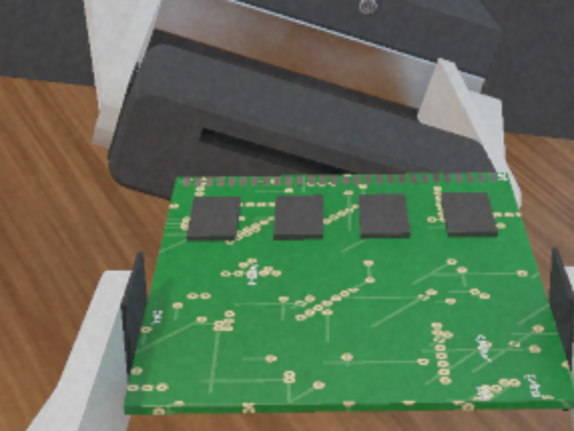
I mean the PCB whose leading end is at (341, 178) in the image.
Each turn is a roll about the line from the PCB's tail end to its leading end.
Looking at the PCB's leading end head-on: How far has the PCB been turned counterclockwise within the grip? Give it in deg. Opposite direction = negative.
0
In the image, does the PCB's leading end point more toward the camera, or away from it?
Away
